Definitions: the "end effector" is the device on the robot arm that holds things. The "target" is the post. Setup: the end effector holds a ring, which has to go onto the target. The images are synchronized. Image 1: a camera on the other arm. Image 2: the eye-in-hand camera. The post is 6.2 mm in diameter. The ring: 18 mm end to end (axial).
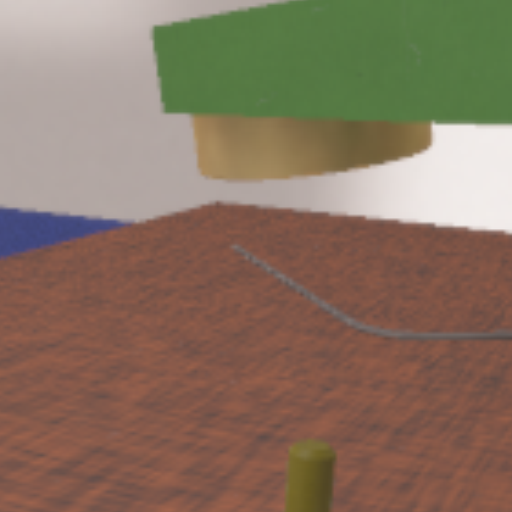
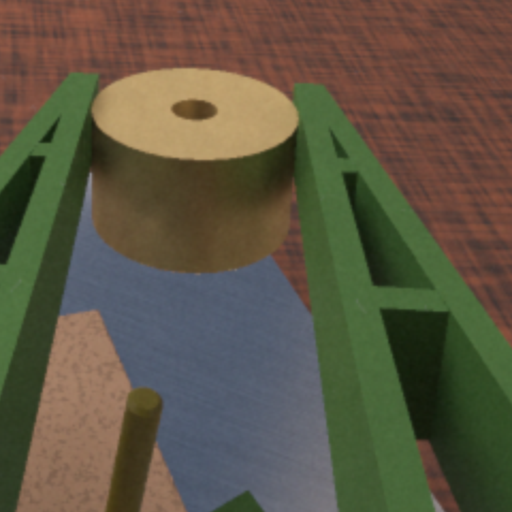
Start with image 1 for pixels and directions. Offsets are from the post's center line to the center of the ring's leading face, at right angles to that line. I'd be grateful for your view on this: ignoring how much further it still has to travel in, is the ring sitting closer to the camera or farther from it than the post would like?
farther
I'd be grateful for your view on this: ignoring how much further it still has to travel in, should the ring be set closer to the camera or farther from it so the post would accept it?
closer
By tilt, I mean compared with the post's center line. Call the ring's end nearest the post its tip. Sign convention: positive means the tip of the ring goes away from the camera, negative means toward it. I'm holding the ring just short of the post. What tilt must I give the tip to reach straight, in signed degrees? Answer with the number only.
-3
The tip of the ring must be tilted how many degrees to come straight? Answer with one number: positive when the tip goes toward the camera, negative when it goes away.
+3°
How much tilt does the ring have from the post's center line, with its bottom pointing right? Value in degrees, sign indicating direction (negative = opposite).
10
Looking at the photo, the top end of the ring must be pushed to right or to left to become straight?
right
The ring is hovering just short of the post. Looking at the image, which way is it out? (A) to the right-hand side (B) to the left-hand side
B
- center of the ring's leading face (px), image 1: (316, 157)
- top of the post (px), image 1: (313, 445)
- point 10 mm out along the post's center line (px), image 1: (318, 370)
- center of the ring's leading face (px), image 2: (190, 216)
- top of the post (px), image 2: (145, 398)
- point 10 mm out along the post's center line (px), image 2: (154, 355)
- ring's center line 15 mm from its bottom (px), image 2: (193, 127)
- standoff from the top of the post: 36.9 mm
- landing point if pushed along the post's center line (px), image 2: (154, 385)
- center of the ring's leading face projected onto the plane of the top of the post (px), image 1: (299, 438)
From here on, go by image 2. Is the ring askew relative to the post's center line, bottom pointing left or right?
right
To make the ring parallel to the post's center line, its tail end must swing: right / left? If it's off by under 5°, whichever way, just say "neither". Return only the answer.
right
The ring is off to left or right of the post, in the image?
Right
